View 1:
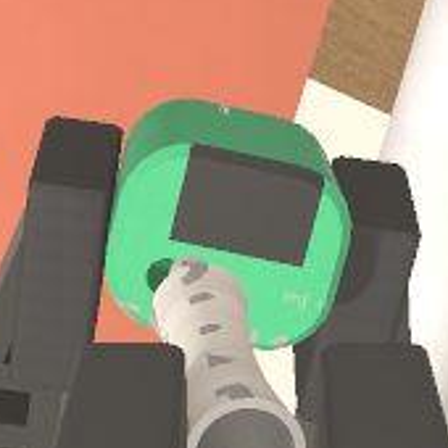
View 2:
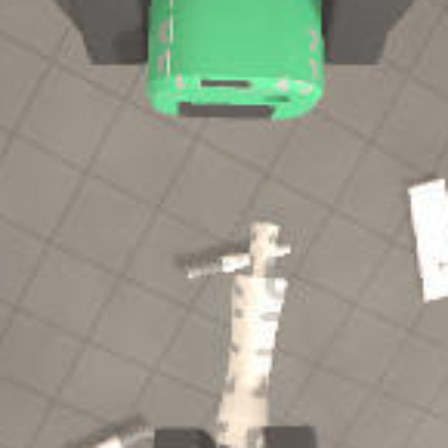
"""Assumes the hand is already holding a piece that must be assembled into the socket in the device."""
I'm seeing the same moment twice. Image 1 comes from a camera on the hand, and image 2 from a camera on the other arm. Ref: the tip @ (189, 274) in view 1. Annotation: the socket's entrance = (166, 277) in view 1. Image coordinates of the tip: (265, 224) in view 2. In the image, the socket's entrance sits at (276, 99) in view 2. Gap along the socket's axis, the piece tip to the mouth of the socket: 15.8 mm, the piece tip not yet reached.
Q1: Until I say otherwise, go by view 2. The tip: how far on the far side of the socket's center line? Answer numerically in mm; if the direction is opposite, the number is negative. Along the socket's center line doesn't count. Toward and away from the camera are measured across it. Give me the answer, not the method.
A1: 6.8

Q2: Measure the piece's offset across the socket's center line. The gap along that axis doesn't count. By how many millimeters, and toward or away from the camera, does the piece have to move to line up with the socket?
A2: 6.8 mm toward the camera.

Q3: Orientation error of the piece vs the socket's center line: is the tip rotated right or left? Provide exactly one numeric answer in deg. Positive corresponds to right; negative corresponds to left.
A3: 6
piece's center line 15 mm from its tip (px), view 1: (213, 351)
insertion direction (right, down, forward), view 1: [-0.07, -0.22, 0.97]
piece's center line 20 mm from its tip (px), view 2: (248, 370)
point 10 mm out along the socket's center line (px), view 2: (275, 174)
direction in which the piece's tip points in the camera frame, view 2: [0.12, -0.98, 0.16]
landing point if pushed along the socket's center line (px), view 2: (267, 110)
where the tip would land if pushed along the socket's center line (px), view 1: (186, 212)
